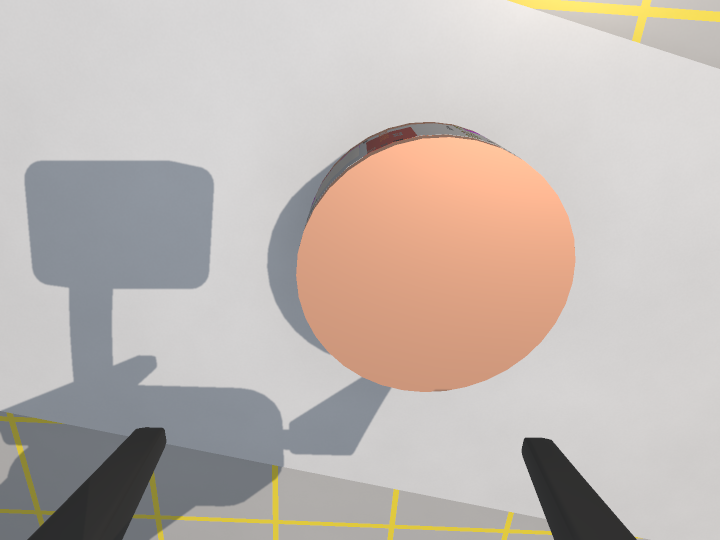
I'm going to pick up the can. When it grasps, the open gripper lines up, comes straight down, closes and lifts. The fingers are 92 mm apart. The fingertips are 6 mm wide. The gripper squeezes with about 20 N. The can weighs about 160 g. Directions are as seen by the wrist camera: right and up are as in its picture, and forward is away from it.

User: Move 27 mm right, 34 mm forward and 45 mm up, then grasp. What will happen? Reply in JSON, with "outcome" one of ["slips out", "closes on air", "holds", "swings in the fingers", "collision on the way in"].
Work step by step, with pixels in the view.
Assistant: Open fingertips: (290, 261) and (568, 270)
Their height above the table: 23 mm
Way in: clear.
The fingers overlap it by 12 mm from their tips.
Width at the pads: 84 mm
Once gripped, the pads press on it head-on.
Weight: about 160 g
Center of mass: (427, 257), 2 mm horizontally from the middle of where it's gripped
The pads can hold that.
Answer: {"outcome": "holds"}
